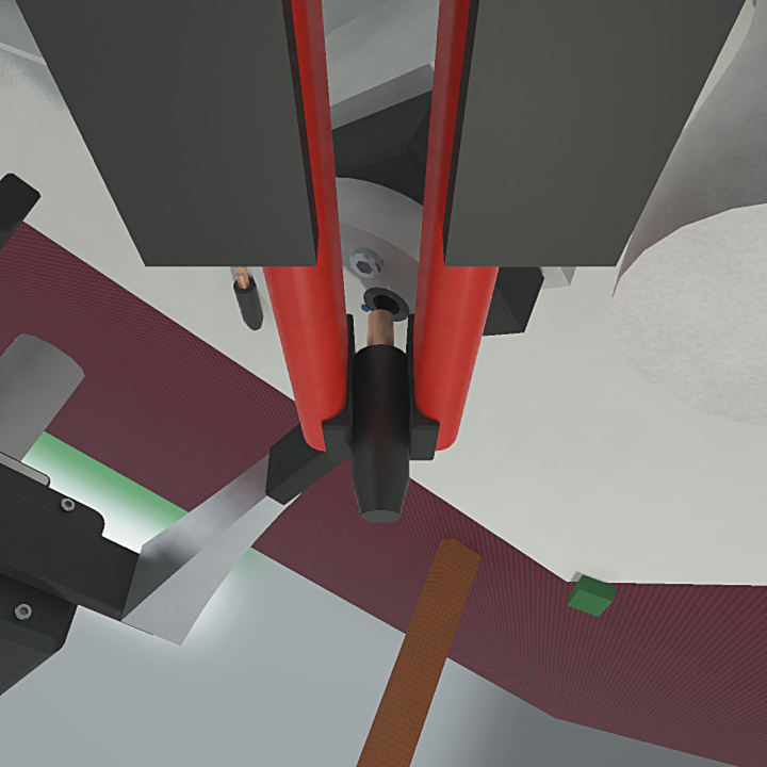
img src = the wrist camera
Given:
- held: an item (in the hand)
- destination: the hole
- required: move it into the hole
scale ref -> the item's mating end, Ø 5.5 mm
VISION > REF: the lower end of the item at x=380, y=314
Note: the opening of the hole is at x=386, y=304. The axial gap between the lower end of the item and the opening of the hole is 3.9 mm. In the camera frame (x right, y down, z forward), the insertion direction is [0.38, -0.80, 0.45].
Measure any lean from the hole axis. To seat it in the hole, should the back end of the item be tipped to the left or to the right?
left
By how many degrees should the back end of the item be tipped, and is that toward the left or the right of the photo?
22°, toward the left.
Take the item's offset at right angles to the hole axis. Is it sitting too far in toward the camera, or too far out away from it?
Too far in toward the camera
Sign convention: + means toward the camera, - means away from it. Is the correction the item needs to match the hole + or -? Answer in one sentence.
The correction is -.
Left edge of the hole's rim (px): x=373, y=298
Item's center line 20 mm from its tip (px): x=380, y=398
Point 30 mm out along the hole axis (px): x=327, y=419
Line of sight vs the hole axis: 56°
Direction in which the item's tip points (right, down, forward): [0.00, -0.87, 0.48]
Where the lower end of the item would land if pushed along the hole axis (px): x=387, y=300
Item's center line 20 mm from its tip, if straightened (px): x=341, y=390
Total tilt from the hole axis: 23°
